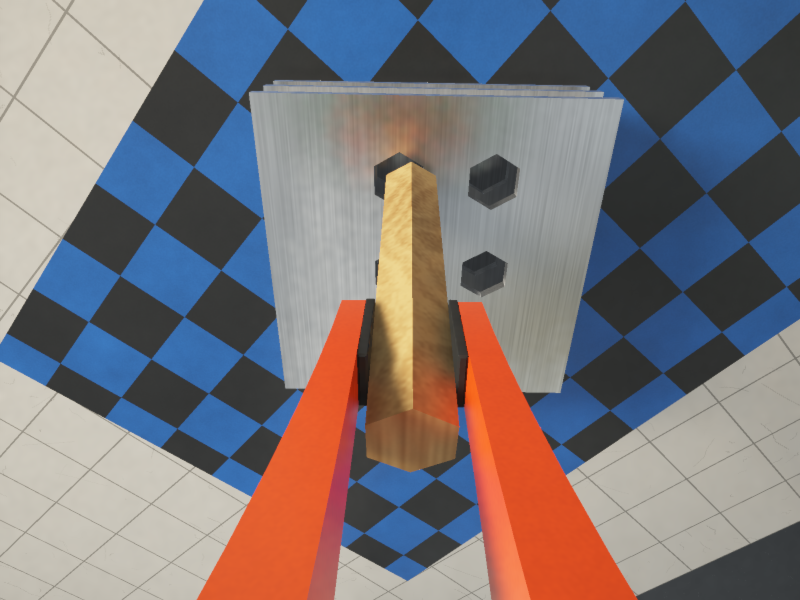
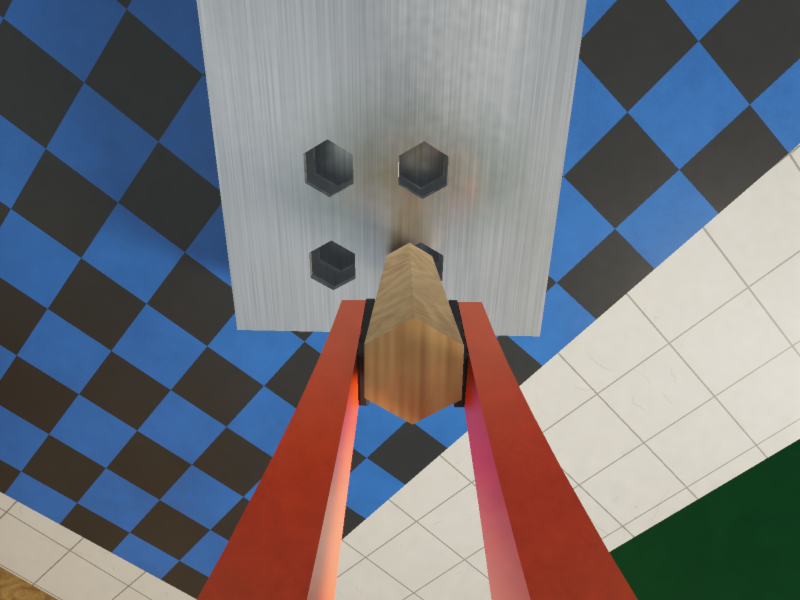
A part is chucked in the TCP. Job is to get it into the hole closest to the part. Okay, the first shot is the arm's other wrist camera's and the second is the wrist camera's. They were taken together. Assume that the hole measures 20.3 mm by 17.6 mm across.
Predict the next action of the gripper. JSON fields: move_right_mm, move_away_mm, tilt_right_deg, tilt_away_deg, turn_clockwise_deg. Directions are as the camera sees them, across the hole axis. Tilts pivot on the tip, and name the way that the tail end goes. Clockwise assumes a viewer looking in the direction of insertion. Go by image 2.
{"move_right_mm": 4.2, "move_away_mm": 1.4, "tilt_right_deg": -1, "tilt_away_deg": 10, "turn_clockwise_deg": 0}
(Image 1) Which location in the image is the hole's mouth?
(398, 180)
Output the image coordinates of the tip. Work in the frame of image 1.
(410, 188)
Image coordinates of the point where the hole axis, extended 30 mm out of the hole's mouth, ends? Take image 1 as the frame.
(397, 208)
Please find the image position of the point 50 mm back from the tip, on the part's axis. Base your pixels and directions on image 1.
(411, 272)
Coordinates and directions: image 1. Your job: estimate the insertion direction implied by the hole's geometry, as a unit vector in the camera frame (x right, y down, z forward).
[0.01, -0.49, 0.87]
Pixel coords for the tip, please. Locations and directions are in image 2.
(409, 268)
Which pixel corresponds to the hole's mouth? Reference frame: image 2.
(420, 267)
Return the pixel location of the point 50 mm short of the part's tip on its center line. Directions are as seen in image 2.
(410, 299)
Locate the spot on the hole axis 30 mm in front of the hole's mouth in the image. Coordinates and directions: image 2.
(421, 297)
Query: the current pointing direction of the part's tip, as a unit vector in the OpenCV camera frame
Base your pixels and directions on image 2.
[0.01, -0.23, 0.97]
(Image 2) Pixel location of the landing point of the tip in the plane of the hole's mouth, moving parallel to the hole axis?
(409, 264)
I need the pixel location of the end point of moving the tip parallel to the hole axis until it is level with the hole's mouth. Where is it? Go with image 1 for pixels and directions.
(410, 184)
